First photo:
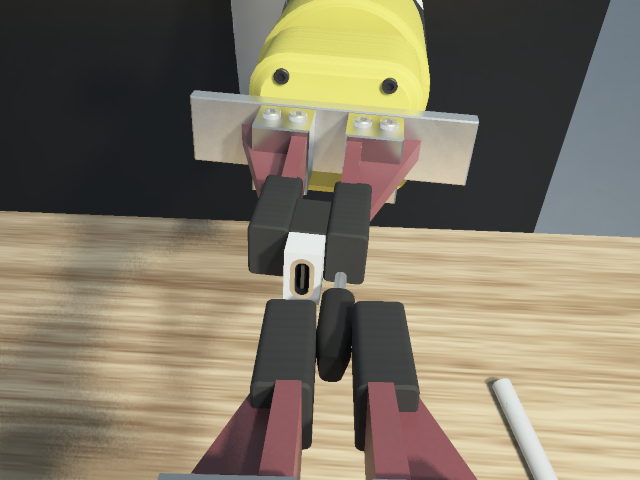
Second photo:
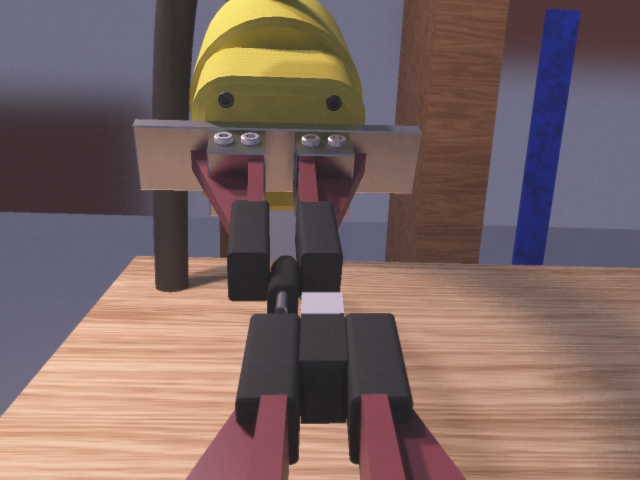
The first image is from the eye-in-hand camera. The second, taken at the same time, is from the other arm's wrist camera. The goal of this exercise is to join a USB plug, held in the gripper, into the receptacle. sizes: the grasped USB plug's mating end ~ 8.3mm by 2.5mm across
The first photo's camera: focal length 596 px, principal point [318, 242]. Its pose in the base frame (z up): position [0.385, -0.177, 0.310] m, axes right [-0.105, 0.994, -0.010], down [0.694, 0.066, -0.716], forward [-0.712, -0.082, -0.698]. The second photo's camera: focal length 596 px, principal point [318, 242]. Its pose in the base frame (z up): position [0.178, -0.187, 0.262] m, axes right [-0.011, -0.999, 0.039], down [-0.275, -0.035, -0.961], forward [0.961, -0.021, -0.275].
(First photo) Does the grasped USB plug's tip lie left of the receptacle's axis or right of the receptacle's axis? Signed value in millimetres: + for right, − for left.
9

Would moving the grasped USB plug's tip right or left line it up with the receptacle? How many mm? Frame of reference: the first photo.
Left, 9 mm

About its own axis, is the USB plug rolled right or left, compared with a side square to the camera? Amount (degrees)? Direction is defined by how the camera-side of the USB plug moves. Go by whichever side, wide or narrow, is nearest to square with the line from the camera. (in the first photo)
Left, 4°

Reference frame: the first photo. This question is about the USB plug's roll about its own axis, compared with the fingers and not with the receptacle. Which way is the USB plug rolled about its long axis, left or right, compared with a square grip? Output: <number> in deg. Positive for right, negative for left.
0

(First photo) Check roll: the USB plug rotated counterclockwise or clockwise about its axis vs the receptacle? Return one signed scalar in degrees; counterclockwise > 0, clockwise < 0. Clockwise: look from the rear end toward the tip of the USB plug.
3

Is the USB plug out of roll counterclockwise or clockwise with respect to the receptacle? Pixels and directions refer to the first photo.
Counterclockwise
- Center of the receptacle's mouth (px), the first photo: [301, 279]
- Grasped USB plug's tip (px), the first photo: [340, 285]
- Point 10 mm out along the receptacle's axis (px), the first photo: [295, 308]
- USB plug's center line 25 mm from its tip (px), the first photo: [330, 367]
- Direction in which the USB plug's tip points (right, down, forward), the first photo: [0.11, -0.56, 0.82]
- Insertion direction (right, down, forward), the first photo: [0.11, -0.56, 0.82]
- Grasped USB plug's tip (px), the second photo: [280, 323]
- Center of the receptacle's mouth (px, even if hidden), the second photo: [322, 321]
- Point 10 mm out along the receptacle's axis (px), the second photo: [321, 297]
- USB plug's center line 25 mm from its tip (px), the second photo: [286, 268]
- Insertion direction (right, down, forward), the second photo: [0.00, 0.43, -0.90]
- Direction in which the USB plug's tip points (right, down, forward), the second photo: [0.00, 0.43, -0.90]
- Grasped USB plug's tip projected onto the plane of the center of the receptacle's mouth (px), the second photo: [280, 323]
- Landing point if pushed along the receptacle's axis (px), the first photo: [340, 285]
